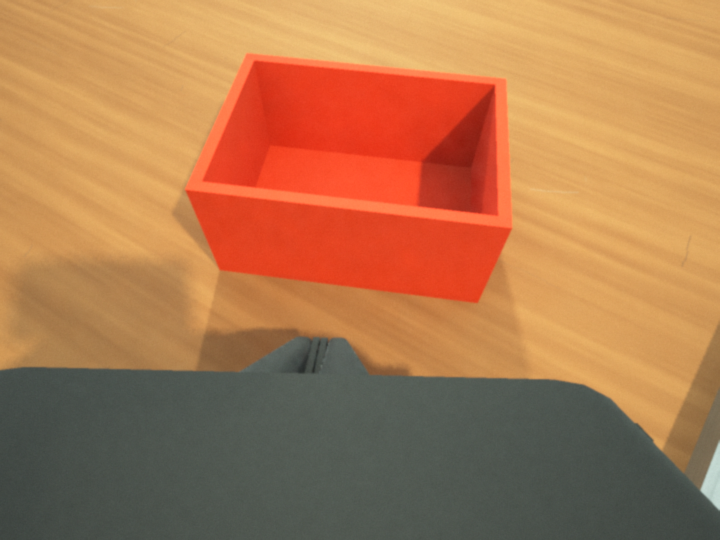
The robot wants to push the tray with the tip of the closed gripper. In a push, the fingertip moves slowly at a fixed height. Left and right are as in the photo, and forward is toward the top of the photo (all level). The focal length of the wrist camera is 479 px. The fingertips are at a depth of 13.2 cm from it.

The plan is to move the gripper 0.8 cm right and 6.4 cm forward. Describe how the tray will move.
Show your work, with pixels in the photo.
The push goes from (320, 356) to (352, 184).
In the photo, it goes mostly up.
The center of mass is at (360, 184). Projected to the push's height, it's at (360, 156).
The push's line passes through the center of mass.
Pushing up, through the center of mass, slides it with almost no turn.
Answer: It slides along with almost no turn.

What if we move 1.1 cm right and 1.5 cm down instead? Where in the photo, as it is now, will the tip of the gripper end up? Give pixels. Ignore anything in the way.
(360, 376)

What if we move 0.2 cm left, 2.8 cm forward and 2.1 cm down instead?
(321, 303)
